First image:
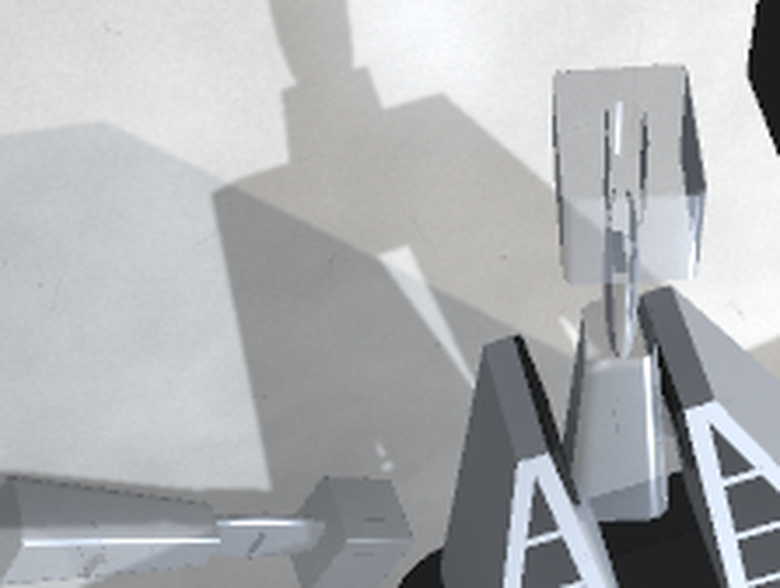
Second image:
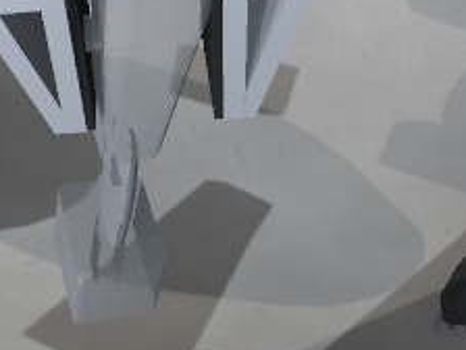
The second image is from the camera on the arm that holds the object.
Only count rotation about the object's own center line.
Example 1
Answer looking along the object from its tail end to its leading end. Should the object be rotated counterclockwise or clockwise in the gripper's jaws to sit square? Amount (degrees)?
Clockwise, 11 degrees

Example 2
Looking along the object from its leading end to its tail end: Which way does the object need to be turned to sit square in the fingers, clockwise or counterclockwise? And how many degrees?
Counterclockwise, 11 degrees

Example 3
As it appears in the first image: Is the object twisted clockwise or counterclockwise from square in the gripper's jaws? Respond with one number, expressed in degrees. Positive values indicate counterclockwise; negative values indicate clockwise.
-11

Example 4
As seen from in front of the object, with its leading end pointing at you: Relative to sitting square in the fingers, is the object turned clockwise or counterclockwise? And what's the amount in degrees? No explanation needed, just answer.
Clockwise, 11 degrees
